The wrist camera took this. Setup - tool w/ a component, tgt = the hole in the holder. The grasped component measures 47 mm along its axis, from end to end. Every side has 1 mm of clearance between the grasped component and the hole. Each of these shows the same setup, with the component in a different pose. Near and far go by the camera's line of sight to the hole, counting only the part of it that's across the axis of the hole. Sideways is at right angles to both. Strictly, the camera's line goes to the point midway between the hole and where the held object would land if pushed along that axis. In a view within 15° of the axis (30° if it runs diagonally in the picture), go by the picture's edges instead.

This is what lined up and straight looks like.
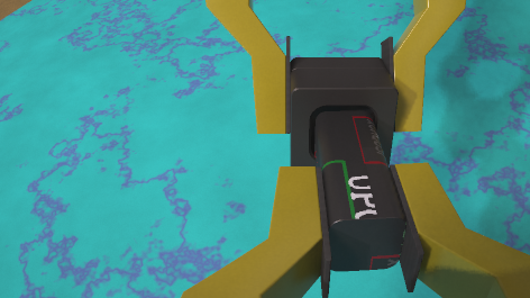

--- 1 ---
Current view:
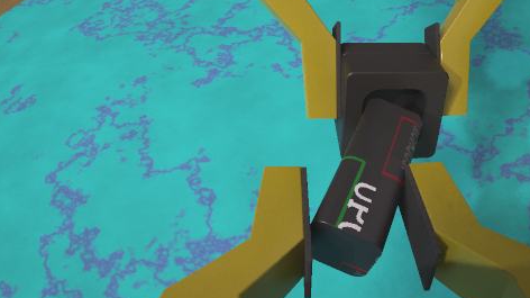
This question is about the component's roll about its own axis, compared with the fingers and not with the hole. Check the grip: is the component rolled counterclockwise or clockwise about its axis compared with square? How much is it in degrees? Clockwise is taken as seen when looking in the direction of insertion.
Clockwise, 12°
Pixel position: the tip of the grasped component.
(388, 126)
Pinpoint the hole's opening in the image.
(394, 118)
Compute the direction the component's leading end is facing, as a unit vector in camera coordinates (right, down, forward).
[0.38, -0.50, 0.78]
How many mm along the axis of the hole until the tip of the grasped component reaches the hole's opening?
5 mm

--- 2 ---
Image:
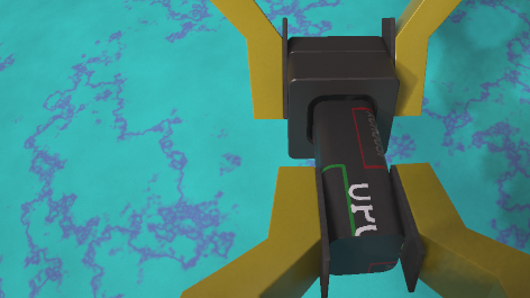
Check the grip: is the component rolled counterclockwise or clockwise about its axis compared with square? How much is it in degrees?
0°
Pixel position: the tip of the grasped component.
(341, 122)
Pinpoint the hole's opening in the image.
(341, 121)
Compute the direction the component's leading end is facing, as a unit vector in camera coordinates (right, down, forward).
[-0.05, -0.54, 0.84]
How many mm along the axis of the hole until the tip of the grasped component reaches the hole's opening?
0 mm

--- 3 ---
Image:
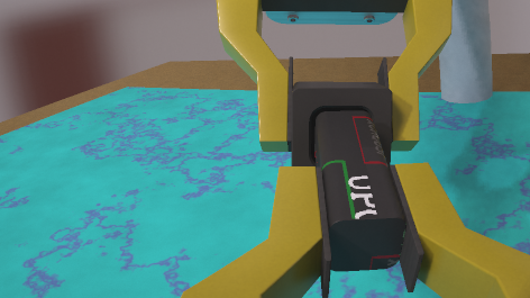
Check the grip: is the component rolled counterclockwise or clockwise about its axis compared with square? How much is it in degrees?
0°
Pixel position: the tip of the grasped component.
(343, 135)
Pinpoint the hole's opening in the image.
(341, 138)
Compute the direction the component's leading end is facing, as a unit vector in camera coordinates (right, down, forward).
[-0.03, -0.38, 0.93]
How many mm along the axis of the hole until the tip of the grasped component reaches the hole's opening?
Hard to tell when looking along the axis: roughly 0 to 11 mm. A look from the side would settle it.

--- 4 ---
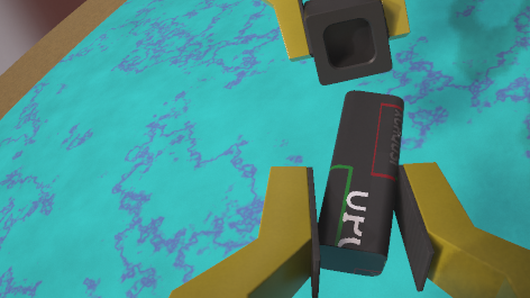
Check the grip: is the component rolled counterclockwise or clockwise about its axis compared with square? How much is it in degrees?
Counterclockwise, 3°
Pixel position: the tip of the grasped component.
(373, 111)
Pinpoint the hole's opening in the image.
(350, 44)
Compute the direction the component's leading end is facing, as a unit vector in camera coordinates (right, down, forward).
[0.21, -0.68, 0.70]
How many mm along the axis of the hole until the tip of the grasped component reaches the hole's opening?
58 mm

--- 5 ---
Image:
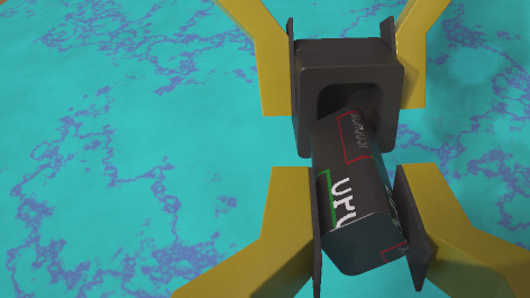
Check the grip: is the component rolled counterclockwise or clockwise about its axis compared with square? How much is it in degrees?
Counterclockwise, 29°
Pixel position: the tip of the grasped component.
(343, 135)
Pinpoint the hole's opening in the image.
(350, 113)
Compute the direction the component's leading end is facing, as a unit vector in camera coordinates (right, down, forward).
[-0.03, -0.38, 0.93]
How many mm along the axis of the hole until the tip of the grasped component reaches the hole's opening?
3 mm

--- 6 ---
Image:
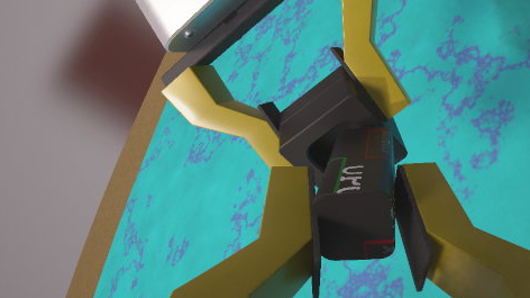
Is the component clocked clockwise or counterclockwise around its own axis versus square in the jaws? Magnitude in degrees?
Counterclockwise, 8°
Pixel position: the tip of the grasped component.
(366, 153)
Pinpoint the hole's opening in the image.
(344, 153)
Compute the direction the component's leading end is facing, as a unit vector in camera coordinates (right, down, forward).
[0.19, -0.14, 0.97]
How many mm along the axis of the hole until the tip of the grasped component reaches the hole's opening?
7 mm

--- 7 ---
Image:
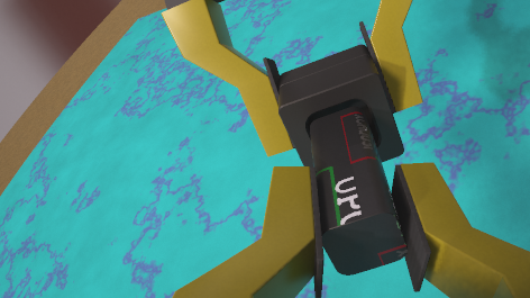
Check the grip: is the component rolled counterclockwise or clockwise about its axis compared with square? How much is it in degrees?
Counterclockwise, 22°
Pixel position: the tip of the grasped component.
(342, 135)
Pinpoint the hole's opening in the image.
(344, 133)
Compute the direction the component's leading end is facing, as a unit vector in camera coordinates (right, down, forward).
[-0.03, -0.38, 0.93]
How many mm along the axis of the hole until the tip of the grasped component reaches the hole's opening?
1 mm
